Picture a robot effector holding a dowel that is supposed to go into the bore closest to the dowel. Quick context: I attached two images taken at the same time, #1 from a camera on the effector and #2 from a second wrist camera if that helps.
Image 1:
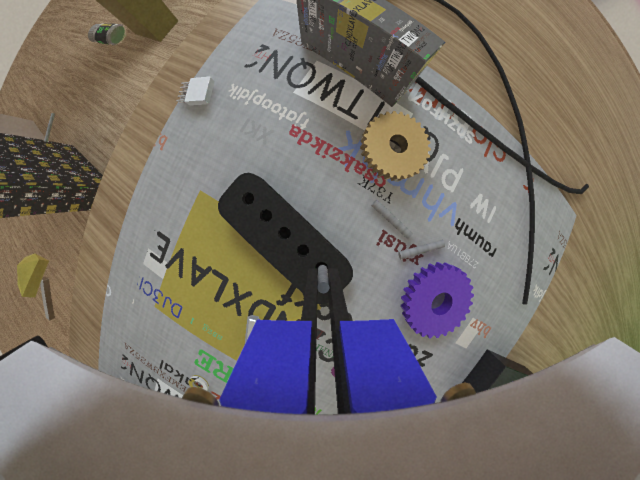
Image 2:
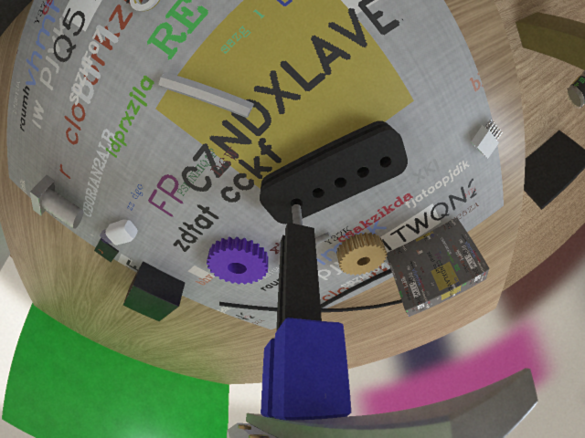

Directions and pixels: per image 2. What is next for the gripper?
It's lined up and straight, so guide it straight in.
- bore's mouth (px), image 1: [321, 268]
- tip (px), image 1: [322, 269]
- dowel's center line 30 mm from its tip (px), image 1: [323, 286]
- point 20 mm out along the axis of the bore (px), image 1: [321, 277]
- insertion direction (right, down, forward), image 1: [0.00, -0.13, 0.99]
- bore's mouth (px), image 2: [296, 203]
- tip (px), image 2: [296, 207]
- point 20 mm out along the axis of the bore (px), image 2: [298, 226]
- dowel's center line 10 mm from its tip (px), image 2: [297, 219]
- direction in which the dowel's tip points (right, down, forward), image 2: [-0.04, -0.68, 0.74]
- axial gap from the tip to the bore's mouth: 3.4 mm
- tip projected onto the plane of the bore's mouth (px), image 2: [296, 204]
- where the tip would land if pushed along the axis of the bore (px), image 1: [322, 268]
